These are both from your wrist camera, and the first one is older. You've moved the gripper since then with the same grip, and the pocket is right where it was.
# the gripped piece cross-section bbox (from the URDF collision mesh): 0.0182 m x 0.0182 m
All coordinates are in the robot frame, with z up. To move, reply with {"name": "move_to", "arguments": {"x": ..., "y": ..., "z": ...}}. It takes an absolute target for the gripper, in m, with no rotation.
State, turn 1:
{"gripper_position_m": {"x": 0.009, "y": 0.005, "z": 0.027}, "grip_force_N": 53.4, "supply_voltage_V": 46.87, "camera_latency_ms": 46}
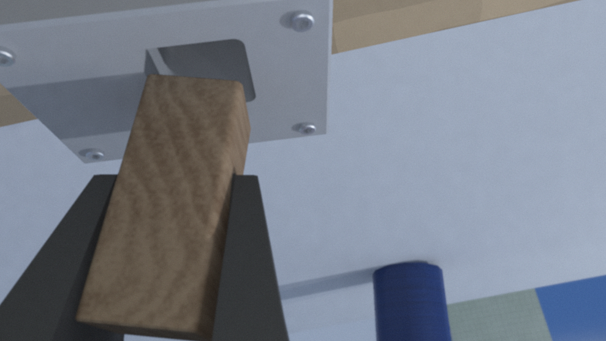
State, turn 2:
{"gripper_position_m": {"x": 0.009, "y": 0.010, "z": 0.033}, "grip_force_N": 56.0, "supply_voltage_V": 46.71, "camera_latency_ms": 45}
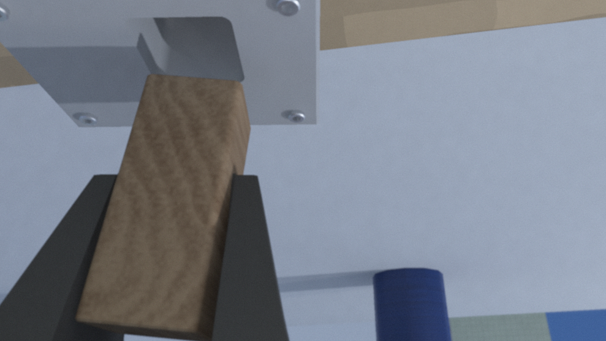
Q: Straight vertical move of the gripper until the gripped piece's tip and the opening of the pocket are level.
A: {"name": "move_to", "arguments": {"x": 0.009, "y": 0.010, "z": 0.026}}
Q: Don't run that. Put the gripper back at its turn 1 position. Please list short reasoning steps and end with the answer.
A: Now at {"x": 0.009, "y": 0.010, "z": 0.033}
Move by {"x": 0.000, "y": -0.005, "z": -0.006}
x: 0.009 + 0.000 = 0.009
y: 0.010 - 0.005 = 0.005
z: 0.033 - 0.006 = 0.027
Answer: {"name": "move_to", "arguments": {"x": 0.009, "y": 0.005, "z": 0.027}}
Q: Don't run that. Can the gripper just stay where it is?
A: {"name": "move_to", "arguments": {"x": 0.009, "y": 0.010, "z": 0.033}}
